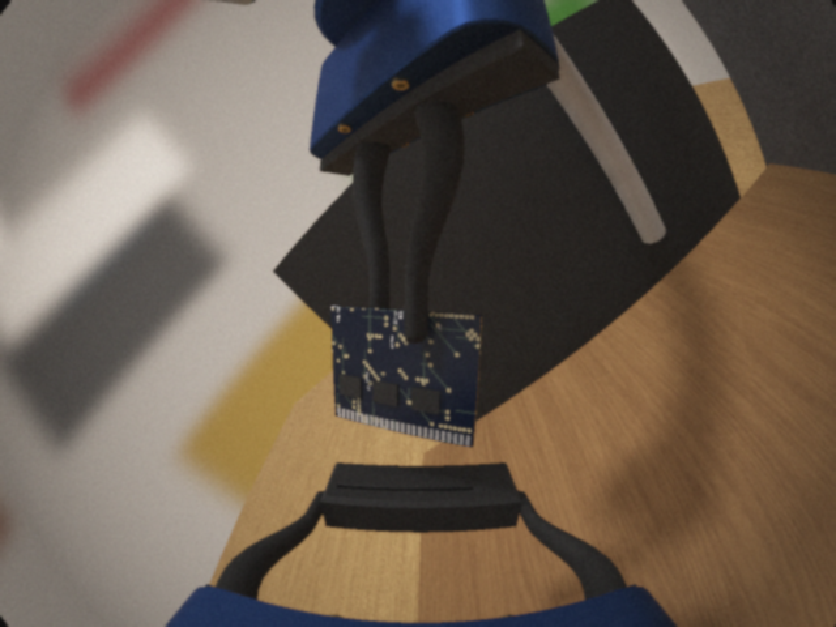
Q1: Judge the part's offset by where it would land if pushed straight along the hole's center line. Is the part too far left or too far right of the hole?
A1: left
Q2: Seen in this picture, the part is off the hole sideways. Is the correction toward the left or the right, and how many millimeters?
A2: Toward the right, 1.8 mm
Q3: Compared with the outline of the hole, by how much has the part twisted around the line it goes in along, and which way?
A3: Clockwise, 24°.
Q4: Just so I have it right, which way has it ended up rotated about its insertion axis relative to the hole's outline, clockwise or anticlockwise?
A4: Clockwise
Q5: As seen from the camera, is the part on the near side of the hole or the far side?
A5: near
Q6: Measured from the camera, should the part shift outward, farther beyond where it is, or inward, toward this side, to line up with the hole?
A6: Outward
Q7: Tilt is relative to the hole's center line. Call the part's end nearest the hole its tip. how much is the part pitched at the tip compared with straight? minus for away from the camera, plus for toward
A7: +3°
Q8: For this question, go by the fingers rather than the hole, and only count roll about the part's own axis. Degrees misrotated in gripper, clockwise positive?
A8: -28°
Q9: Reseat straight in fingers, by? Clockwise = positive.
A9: +28°
